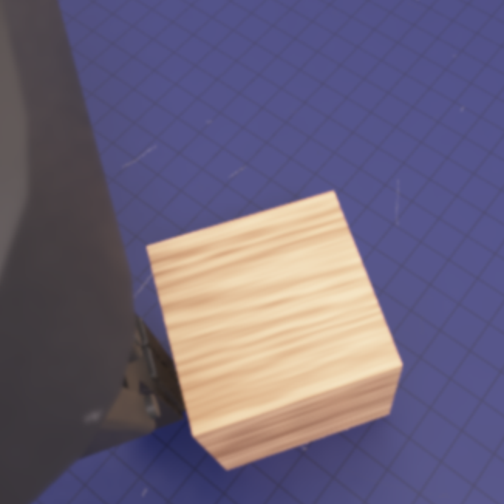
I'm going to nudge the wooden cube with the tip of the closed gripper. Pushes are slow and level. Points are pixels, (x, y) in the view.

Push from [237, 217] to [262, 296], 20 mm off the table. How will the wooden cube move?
It slides along with almost no turn.
